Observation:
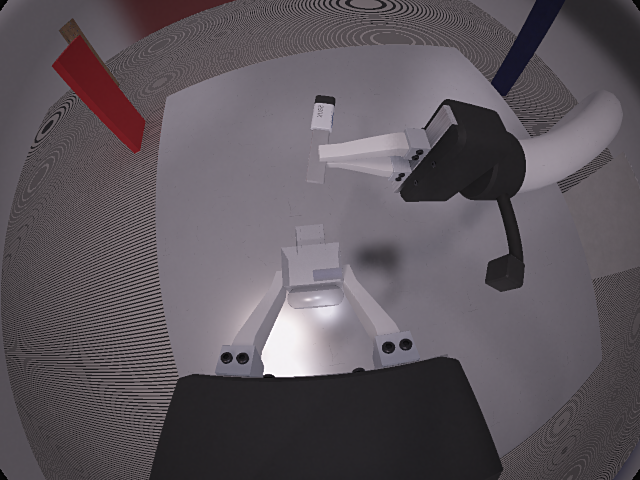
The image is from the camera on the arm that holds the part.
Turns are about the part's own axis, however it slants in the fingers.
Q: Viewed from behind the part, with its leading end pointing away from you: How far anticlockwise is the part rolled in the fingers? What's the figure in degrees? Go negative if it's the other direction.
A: 0
